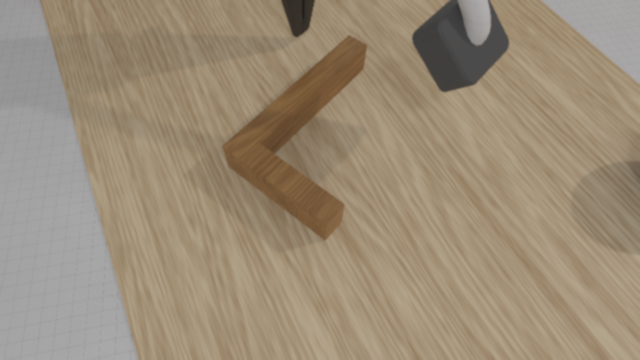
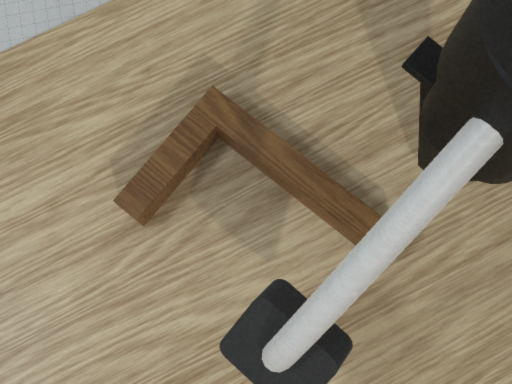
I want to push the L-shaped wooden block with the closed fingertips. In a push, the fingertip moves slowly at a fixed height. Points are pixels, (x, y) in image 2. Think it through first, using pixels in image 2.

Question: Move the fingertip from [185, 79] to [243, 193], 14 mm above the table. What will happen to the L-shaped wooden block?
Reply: Center of mass: [252, 172]
Looking along the push, its line passes 10 mm right of the center of mass.
Pushing on the right turns it counterclockwise.
Answer: It slides, and turns counterclockwise by about 5° (seen from above).
